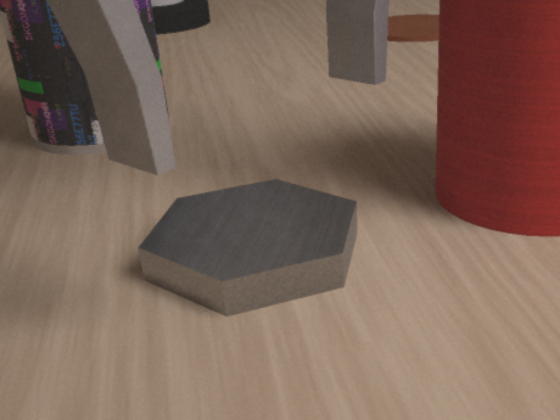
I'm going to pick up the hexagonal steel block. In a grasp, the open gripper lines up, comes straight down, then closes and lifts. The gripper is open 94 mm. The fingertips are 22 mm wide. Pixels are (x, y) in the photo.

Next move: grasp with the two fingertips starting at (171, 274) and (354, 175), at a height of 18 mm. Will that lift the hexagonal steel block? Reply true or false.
false
